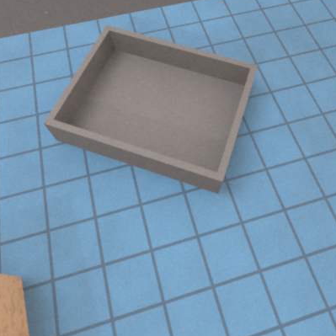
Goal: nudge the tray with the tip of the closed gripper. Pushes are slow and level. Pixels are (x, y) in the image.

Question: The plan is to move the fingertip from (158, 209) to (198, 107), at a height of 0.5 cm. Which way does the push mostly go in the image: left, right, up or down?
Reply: up

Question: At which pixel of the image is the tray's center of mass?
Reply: (158, 105)

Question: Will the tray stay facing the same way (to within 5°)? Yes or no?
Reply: No
